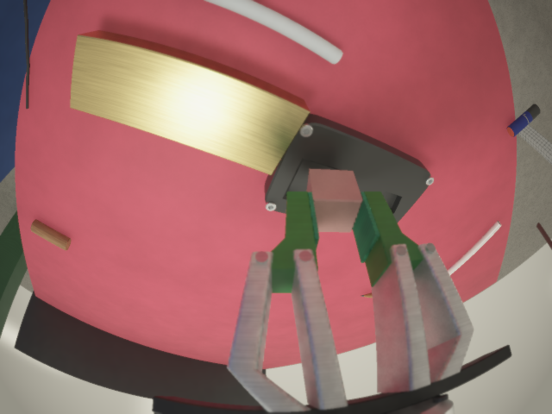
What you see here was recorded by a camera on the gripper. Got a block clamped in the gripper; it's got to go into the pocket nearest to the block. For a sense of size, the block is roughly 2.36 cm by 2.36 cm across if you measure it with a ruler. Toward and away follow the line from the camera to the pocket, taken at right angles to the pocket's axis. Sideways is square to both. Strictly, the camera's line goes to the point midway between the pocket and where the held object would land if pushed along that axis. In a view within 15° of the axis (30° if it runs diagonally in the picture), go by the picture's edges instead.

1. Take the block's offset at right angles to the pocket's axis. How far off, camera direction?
6 mm too close to the camera.
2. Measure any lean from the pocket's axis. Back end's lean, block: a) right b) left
b
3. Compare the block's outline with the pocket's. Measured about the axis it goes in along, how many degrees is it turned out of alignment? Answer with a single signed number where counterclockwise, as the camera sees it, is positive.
+19 degrees
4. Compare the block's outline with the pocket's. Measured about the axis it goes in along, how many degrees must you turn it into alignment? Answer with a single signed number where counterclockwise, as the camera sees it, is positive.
-19 degrees
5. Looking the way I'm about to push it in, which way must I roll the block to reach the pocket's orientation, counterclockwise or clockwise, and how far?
Clockwise, 19°.
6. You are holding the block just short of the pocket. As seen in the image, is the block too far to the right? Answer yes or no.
Yes
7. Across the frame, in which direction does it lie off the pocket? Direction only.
right
